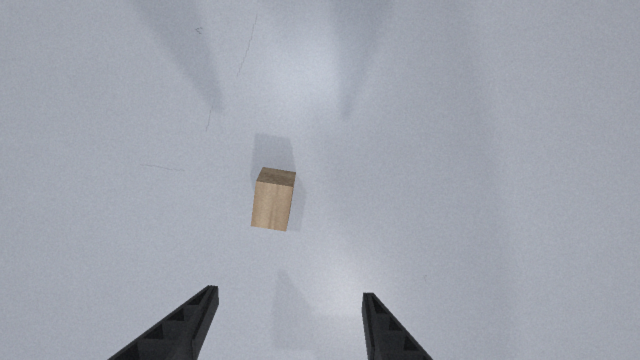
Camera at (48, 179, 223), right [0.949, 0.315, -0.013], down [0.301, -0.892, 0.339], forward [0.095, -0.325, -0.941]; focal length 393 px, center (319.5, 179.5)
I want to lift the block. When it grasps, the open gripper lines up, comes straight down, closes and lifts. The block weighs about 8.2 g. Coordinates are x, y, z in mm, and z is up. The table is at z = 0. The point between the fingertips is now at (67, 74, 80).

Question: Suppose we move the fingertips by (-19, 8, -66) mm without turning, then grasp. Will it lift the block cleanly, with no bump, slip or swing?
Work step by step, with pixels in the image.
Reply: Open fingertips: (218, 205) and (325, 210)
Their height above the table: 14 mm
Way in: clear.
The fingers overlap it by 11 mm from their tips.
Width at the pads: 20 mm
Once gripped, the pads press on it about 5° from head-on.
Weight: about 8.2 g
Center of mass: (274, 198), 5 mm horizontally from the middle of where it's gripped
The pads can hold that.
Answer: Yes
